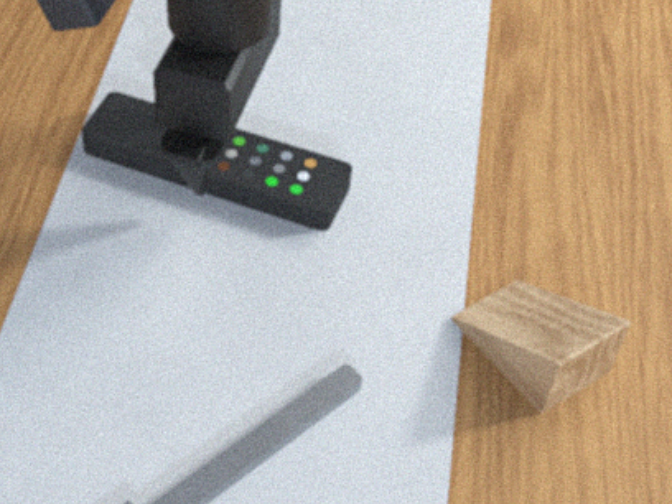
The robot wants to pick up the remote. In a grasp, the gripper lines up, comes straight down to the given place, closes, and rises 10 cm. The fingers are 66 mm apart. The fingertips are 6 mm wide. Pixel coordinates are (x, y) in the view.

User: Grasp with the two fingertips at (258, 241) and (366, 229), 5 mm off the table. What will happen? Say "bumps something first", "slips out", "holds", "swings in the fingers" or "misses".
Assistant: misses
